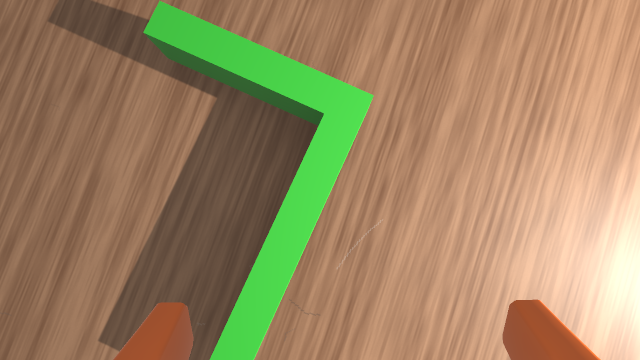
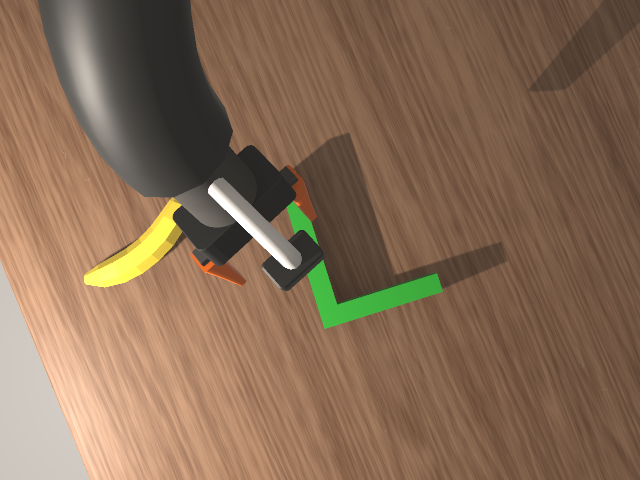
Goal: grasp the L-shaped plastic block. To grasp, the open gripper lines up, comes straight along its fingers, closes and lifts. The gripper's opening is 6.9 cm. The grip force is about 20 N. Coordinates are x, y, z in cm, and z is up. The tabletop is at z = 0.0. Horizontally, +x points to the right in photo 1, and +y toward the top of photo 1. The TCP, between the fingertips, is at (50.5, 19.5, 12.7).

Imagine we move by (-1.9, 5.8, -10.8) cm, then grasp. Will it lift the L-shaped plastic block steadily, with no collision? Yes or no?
Yes
